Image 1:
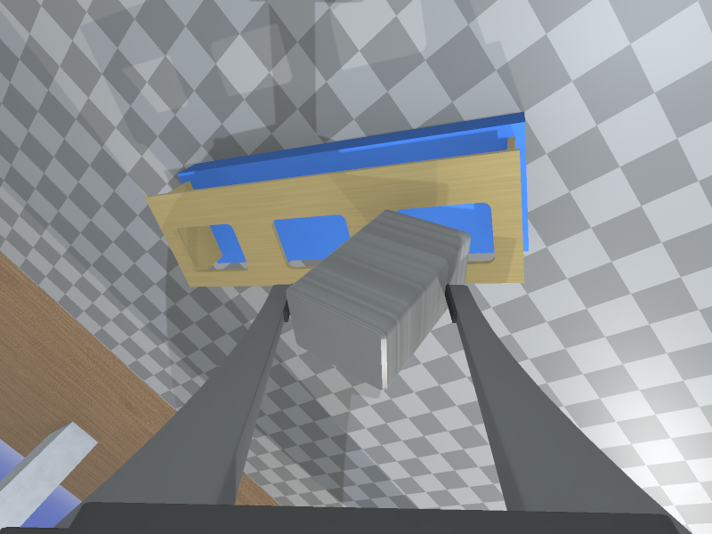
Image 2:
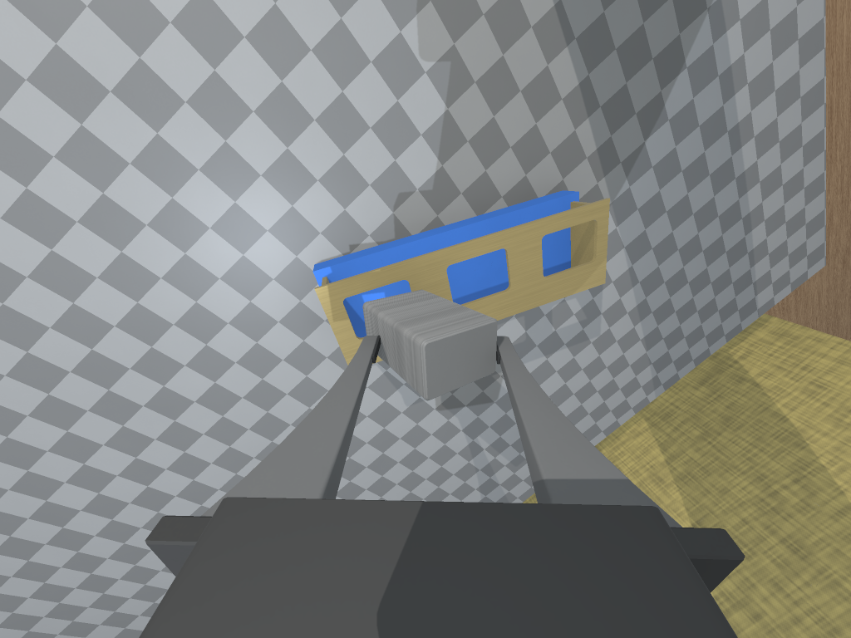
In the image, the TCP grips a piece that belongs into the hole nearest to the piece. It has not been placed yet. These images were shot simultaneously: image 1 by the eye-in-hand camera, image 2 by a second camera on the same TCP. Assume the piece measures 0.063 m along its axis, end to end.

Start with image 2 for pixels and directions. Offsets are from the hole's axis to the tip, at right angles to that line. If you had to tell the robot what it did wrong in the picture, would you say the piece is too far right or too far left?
I'd say it's too far right.

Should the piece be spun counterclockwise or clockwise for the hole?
Counterclockwise

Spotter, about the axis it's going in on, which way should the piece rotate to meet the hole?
Counterclockwise

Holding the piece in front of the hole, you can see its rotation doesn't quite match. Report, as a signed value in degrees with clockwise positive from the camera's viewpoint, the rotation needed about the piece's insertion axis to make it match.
-12 degrees

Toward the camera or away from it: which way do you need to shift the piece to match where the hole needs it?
Toward

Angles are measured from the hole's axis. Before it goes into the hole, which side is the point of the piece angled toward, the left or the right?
It's angled toward the left.

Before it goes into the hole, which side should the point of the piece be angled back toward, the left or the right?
It should be angled back toward the right.

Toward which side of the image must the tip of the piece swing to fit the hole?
Right
